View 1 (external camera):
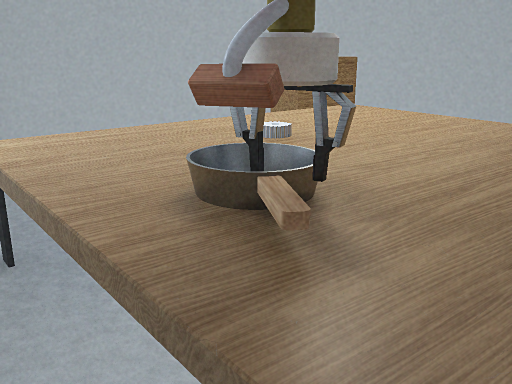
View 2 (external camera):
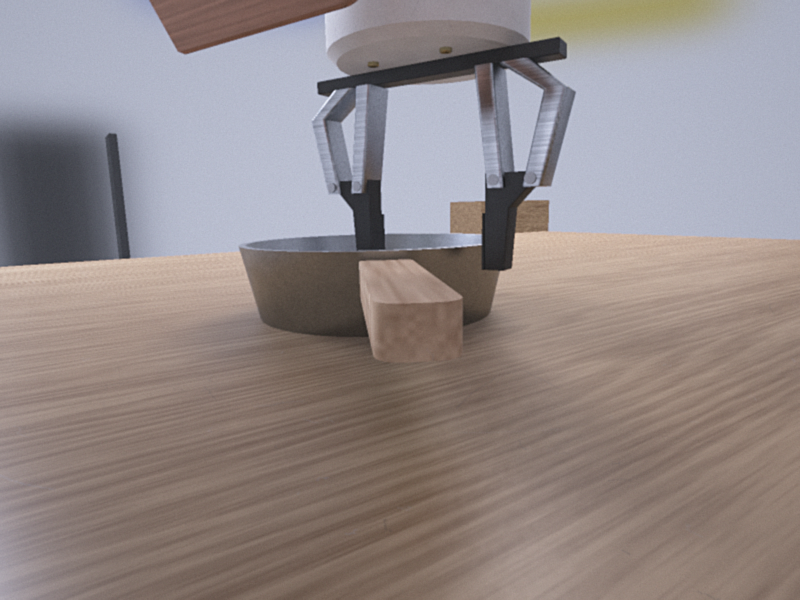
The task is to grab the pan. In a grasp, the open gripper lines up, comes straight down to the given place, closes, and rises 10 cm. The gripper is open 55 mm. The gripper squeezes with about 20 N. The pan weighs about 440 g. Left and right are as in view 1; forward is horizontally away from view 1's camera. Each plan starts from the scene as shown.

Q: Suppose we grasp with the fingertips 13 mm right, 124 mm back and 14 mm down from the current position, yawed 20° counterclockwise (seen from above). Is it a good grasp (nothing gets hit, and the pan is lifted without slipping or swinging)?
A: No.

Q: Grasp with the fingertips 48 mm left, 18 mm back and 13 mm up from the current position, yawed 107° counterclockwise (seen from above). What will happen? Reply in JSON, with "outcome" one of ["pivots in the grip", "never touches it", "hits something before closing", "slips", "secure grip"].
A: {"outcome": "never touches it"}

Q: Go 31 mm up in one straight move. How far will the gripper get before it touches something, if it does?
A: All the way

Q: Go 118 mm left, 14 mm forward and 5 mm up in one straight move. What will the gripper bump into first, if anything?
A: The pan
